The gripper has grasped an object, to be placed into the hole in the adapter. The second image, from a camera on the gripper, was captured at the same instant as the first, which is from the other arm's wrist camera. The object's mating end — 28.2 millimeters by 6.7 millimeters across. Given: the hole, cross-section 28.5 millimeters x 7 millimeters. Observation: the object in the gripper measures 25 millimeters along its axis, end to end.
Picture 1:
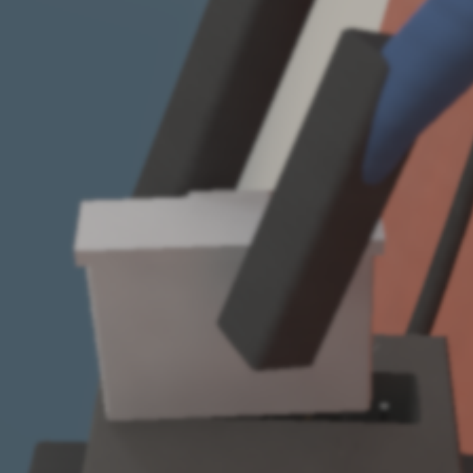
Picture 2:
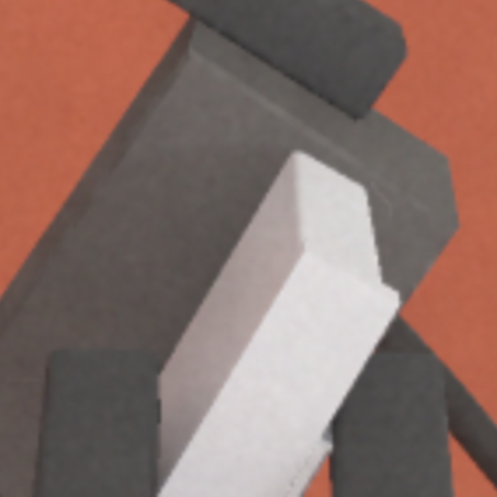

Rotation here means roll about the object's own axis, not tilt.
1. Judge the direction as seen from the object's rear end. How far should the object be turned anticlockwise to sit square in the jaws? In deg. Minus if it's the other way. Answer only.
+30
